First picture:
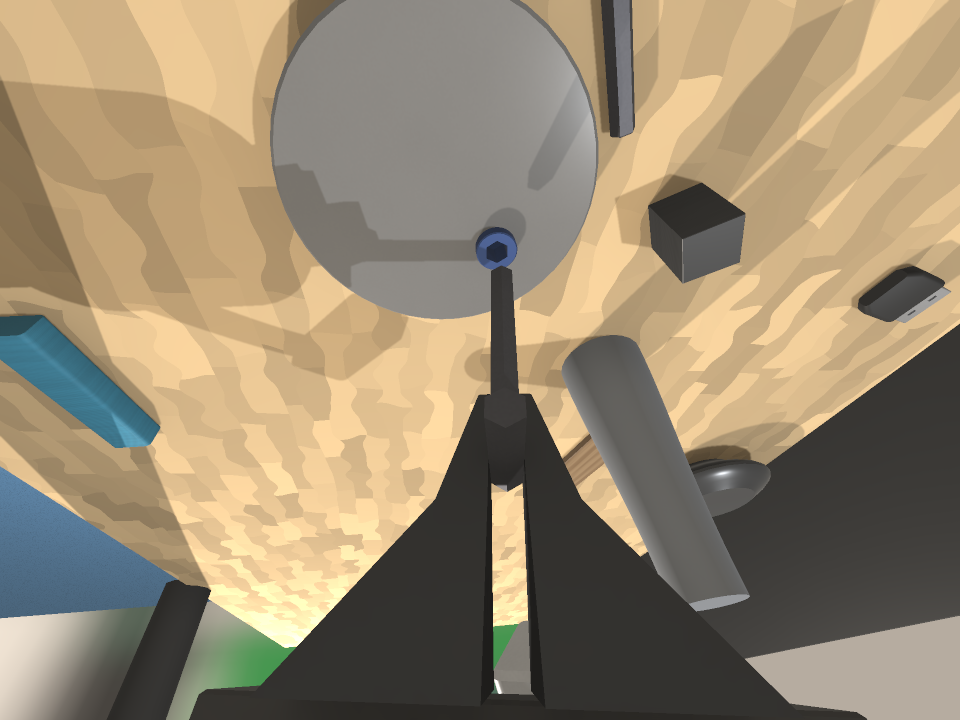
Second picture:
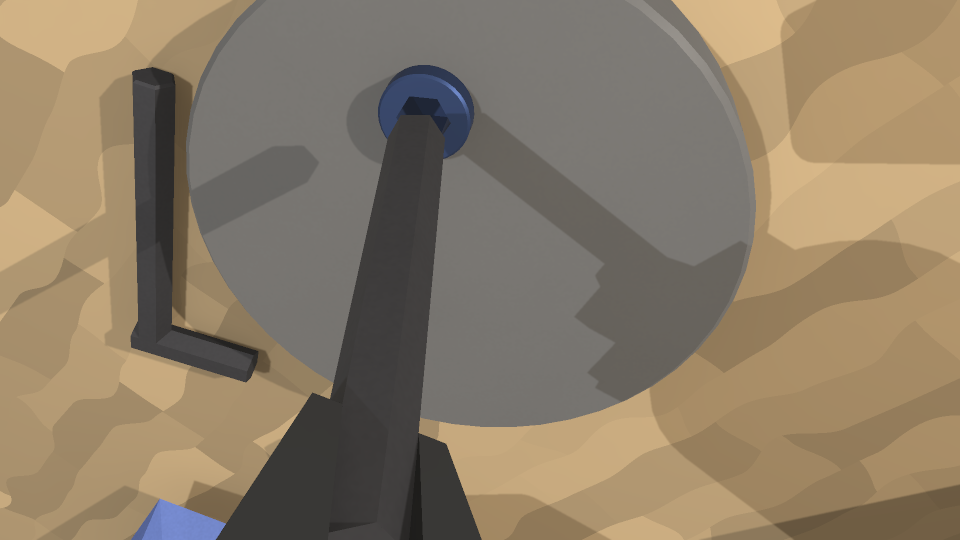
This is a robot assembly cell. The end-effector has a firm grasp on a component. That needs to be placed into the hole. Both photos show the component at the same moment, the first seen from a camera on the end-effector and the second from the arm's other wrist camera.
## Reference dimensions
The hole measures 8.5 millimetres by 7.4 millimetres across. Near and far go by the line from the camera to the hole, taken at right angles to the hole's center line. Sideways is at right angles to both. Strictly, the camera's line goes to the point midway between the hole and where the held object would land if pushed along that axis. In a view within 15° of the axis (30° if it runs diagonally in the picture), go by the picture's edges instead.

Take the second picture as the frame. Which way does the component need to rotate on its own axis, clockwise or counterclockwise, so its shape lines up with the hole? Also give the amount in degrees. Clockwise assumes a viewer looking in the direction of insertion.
1.7° clockwise
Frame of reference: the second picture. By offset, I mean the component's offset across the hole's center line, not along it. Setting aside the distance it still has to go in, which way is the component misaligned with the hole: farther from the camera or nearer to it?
Nearer
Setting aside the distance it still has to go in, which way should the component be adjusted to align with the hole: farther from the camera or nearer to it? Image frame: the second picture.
Farther
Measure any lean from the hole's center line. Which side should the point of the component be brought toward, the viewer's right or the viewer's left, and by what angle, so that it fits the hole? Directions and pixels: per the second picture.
The viewer's right, 7.7°
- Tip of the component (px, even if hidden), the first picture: [501, 274]
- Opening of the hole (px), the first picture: [497, 252]
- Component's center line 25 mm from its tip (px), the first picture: [503, 327]
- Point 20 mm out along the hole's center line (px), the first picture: [505, 284]
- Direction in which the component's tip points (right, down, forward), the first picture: [0.02, -0.76, 0.64]
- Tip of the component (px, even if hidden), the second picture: [416, 136]
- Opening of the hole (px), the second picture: [423, 120]
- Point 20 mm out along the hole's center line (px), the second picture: [391, 186]
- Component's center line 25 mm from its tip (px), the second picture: [400, 238]
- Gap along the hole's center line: 10.0 mm
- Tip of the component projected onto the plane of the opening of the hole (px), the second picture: [431, 106]
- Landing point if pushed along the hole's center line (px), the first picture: [497, 259]
